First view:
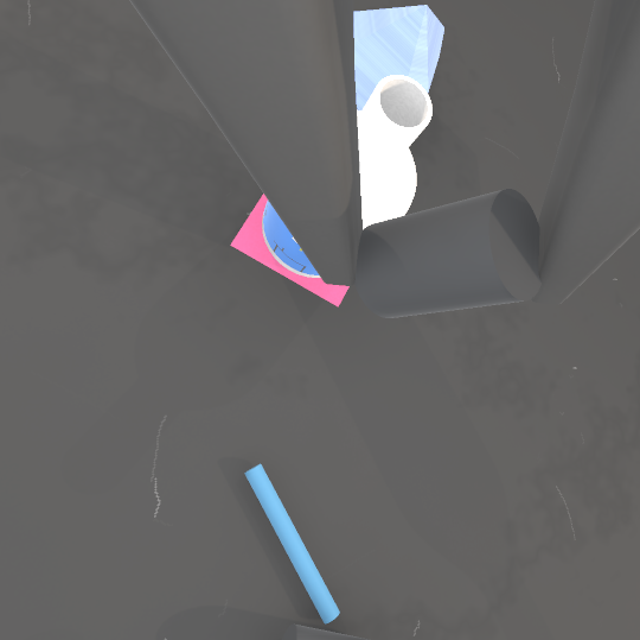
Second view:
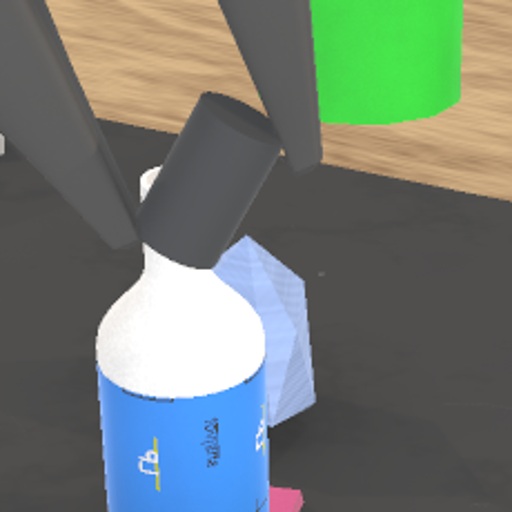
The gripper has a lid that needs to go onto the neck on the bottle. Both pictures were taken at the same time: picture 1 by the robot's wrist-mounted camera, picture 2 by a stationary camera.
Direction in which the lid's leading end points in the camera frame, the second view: [-0.51, 0.81, 0.31]
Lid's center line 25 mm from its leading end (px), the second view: (238, 128)
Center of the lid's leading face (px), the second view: (174, 243)
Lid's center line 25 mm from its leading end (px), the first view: (505, 247)
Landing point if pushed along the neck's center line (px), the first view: (373, 278)
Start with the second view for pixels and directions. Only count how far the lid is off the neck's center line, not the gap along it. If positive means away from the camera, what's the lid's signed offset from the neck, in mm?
-38.0 mm
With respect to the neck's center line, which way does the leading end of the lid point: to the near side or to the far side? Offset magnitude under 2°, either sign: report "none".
Near side
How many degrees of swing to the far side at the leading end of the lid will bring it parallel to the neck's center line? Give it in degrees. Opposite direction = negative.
4
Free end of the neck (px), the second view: (172, 178)
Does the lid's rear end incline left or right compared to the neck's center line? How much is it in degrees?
Right, 29°
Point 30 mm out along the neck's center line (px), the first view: (470, 10)
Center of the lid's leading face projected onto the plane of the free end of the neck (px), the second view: (175, 272)
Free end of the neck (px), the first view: (404, 103)
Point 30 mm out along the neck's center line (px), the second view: (165, 39)
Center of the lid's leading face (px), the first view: (384, 270)
